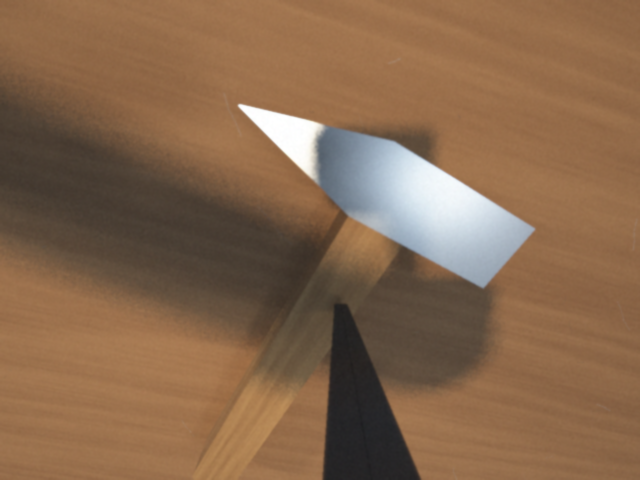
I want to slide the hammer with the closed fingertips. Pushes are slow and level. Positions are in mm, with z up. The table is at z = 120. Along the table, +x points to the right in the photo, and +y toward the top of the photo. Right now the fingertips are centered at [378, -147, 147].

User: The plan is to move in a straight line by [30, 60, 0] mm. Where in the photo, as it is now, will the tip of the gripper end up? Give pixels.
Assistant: [419, 182]

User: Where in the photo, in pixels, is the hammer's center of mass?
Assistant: [385, 220]

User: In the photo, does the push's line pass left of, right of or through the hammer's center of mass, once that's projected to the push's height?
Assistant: Through it

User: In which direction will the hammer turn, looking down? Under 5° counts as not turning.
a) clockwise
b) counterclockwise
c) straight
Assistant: c
